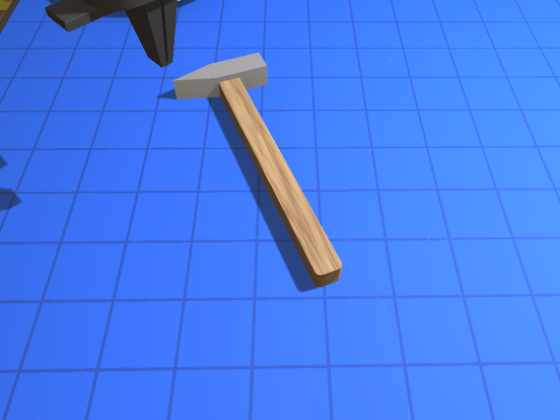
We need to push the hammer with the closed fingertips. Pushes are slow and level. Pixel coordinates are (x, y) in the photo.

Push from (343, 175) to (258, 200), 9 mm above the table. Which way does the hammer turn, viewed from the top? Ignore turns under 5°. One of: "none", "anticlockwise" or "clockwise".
clockwise
